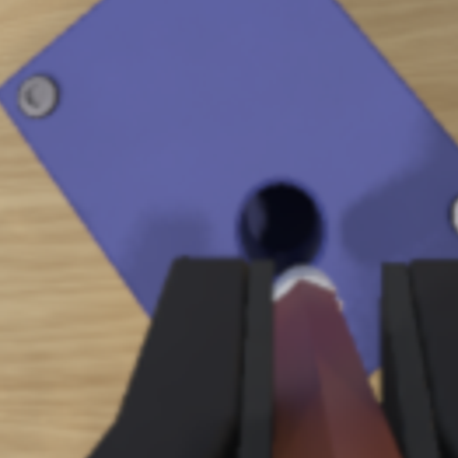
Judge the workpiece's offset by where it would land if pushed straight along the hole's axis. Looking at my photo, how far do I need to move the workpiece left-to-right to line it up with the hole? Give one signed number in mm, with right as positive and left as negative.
-3 mm
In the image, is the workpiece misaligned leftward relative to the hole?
No
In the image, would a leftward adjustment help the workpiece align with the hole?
Yes
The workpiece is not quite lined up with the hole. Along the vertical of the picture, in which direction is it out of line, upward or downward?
Downward
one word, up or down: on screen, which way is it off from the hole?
down
